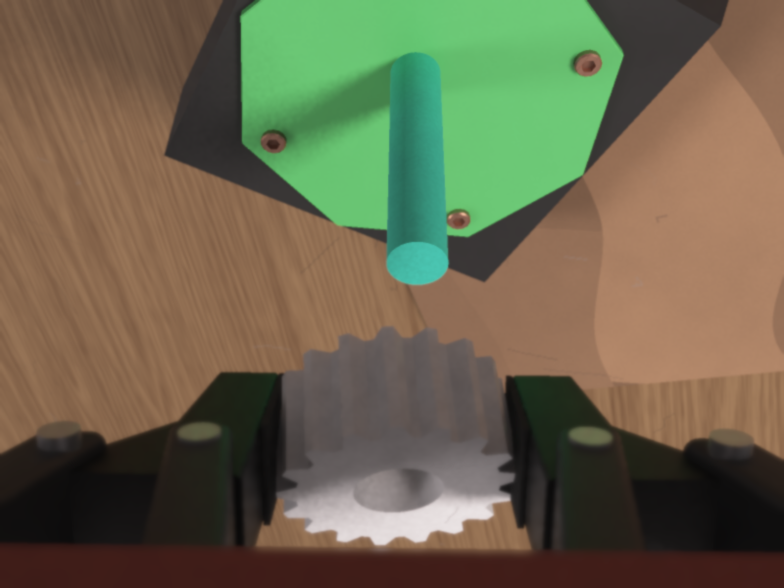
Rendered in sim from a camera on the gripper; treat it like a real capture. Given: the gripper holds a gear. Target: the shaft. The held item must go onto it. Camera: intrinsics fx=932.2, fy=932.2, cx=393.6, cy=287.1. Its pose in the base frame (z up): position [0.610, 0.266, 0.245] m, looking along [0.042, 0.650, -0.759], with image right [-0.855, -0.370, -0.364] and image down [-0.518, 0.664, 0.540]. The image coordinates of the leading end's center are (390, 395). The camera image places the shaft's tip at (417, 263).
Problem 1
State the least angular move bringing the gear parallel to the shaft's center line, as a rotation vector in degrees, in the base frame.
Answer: [0, 5, 0]
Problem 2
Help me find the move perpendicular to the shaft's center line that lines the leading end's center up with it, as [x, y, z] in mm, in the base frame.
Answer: [-9.1, 14.4, -4.9]
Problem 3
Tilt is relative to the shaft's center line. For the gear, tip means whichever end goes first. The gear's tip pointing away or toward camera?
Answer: toward
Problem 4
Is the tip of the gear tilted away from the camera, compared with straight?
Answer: No
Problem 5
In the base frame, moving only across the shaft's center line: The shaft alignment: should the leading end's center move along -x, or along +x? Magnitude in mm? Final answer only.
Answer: 9.1 mm -x
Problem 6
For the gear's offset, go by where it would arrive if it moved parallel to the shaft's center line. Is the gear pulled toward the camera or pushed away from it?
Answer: pulled
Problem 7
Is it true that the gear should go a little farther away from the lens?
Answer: Yes
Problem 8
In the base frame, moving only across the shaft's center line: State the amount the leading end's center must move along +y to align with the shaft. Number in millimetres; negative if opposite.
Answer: 14.4
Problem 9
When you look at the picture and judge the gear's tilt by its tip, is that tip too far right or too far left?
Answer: The tip is too far left.
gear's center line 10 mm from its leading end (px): (395, 460)
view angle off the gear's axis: 56°
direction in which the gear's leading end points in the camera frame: [-0.07, -0.76, 0.64]
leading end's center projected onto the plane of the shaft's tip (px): (393, 191)
